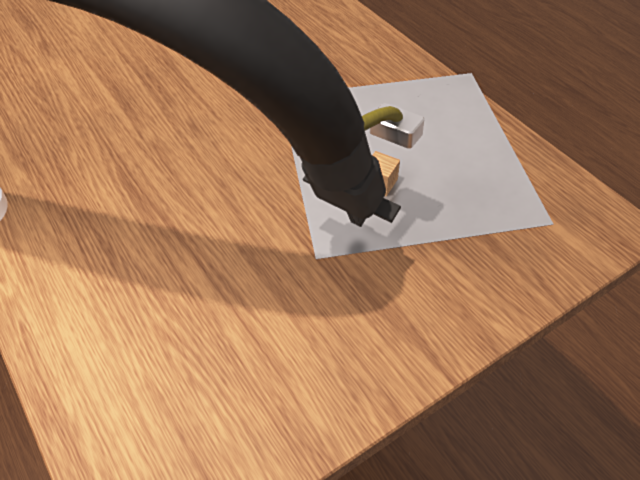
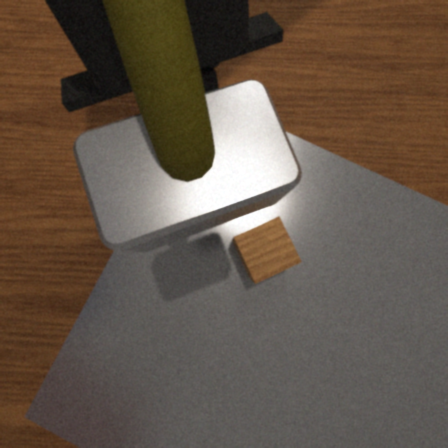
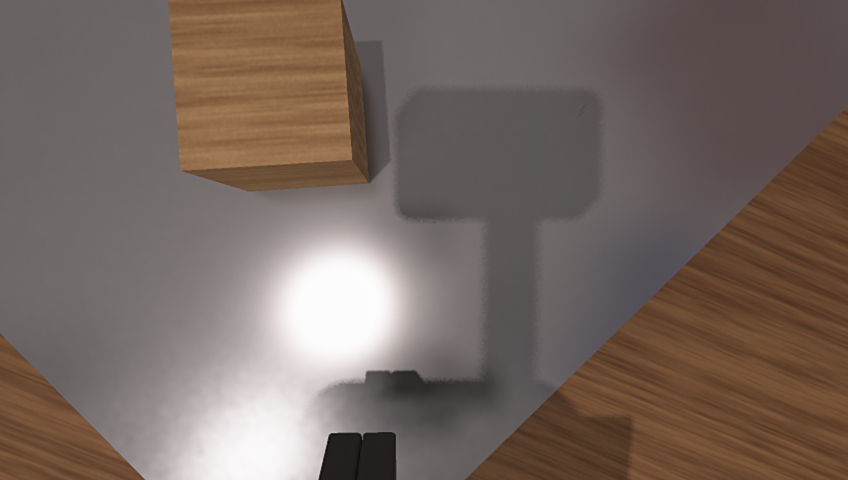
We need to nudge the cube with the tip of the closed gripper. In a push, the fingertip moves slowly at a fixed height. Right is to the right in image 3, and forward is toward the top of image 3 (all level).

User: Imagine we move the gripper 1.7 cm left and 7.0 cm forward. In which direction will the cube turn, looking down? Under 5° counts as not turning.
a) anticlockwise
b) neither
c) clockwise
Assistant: b

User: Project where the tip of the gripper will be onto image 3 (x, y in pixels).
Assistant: (289, 150)
